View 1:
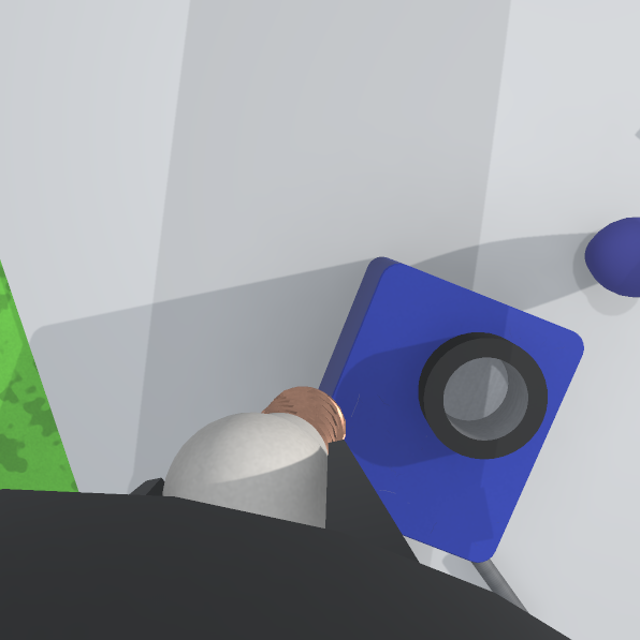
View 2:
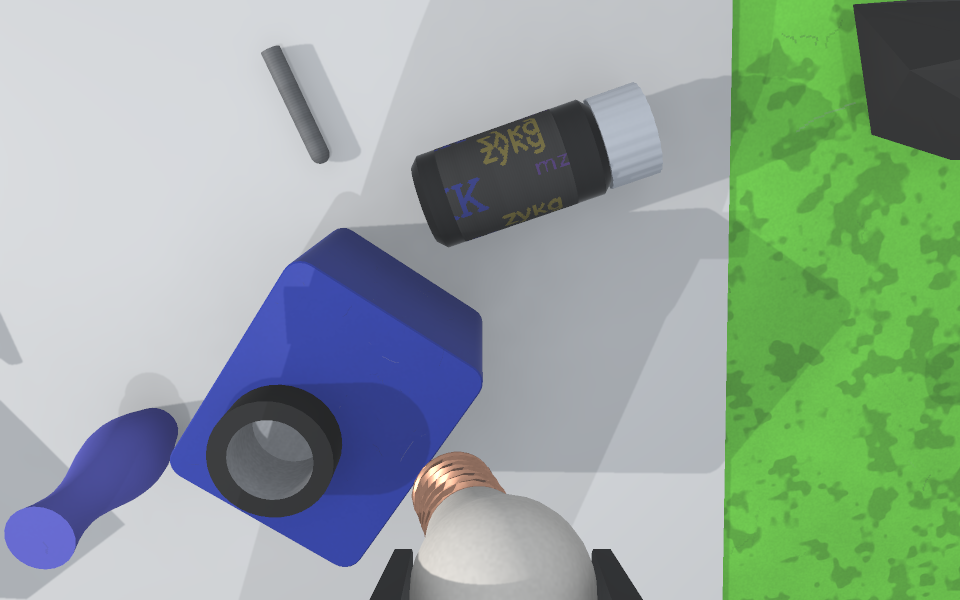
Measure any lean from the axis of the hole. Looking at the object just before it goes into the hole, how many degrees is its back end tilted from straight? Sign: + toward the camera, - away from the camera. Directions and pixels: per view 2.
+8°

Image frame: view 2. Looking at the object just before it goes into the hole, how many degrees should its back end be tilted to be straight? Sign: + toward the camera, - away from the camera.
-8°

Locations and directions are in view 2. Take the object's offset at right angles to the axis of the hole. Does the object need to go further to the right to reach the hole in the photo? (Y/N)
N

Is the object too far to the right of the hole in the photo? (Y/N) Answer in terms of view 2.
Y

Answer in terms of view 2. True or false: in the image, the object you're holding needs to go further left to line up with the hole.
True

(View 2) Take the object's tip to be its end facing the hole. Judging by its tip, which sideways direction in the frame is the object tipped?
Left

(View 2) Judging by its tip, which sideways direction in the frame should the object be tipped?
Right

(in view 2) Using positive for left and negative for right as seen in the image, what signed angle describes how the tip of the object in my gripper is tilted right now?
13°
